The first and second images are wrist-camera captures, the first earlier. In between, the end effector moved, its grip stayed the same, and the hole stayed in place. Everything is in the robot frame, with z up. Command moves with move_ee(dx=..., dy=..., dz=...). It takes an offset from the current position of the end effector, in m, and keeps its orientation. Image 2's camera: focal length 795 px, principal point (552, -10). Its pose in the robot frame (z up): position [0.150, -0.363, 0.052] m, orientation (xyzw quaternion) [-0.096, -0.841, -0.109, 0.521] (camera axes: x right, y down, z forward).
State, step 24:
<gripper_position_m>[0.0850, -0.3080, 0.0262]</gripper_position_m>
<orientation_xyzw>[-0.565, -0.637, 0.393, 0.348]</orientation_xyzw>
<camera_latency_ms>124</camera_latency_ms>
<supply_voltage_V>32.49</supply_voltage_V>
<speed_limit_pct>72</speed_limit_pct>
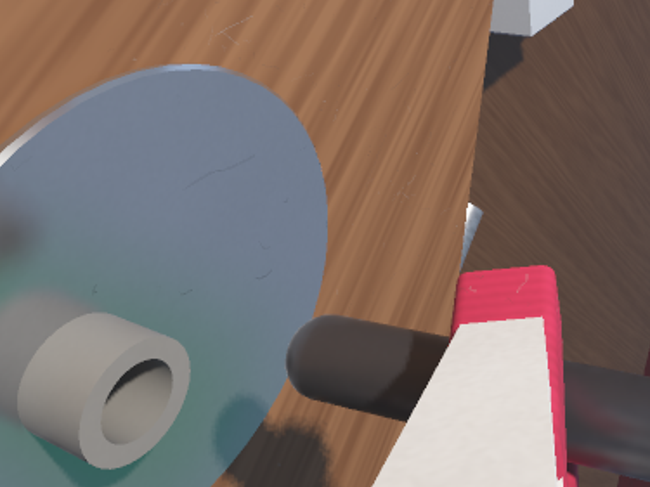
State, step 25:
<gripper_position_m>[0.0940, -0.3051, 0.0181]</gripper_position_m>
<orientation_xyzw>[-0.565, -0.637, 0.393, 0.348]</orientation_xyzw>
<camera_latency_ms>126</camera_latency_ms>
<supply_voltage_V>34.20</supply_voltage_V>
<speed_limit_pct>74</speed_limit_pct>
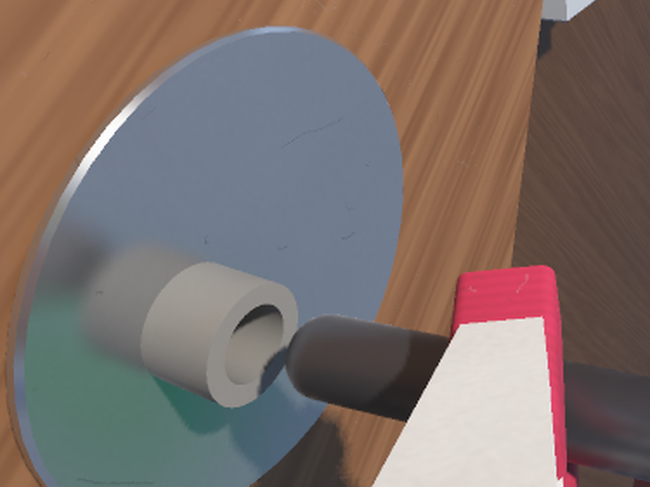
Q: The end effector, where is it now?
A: [0.0940, -0.3051, 0.0181]

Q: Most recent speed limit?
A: 74%
